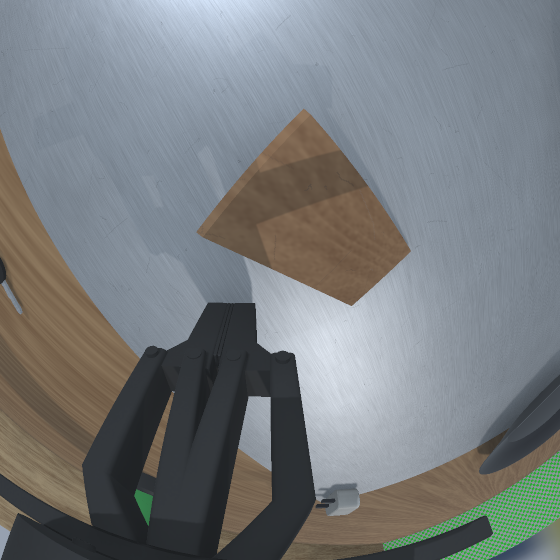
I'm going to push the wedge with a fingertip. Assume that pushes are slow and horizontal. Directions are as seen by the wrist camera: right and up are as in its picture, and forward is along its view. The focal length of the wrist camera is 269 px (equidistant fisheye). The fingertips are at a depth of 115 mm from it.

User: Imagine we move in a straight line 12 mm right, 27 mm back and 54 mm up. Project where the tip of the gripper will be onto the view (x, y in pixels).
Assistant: (253, 168)

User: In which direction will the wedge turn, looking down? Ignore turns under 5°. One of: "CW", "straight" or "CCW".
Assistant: CW

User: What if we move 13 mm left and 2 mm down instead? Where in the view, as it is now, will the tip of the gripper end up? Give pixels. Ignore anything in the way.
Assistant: (204, 319)

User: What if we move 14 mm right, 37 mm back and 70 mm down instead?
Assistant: (261, 501)
